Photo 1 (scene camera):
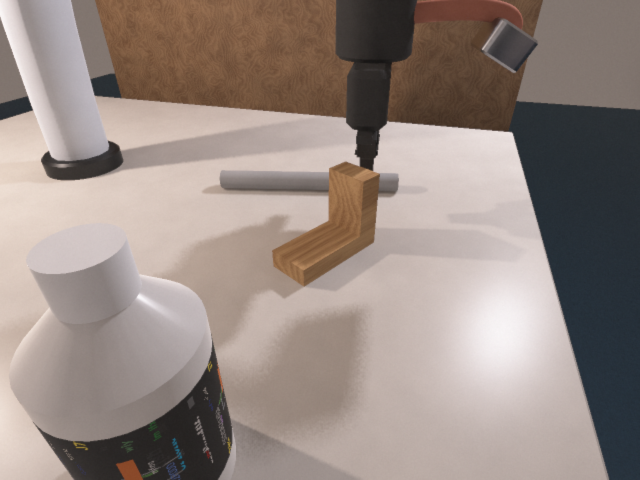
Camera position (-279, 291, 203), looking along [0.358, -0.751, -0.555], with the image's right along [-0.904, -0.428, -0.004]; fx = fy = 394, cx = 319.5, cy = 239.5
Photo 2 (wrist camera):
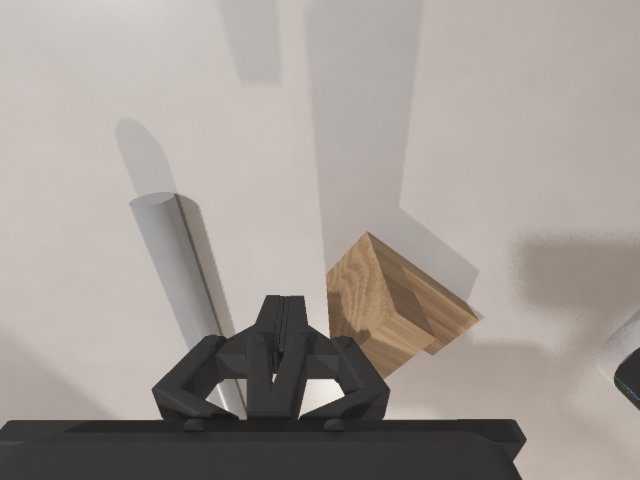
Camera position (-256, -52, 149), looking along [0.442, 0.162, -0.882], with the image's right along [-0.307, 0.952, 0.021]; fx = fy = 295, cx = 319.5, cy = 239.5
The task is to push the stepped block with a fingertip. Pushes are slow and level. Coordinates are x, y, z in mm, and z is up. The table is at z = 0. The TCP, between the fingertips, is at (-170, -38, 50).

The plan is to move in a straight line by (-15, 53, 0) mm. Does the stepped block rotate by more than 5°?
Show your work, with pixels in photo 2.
The push goes from (285, 306) to (411, 309).
In photo 2, it goes mostly right.
The center of mass is at (390, 302). Projected to the push's height, it's at (404, 340).
The push's line passes above the center of mass.
Pushing right, above the center of mass, turns it clockwise.
Answer: Yes

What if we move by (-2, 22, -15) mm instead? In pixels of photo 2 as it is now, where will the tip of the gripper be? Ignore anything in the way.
(333, 292)

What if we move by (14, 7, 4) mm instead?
(292, 340)
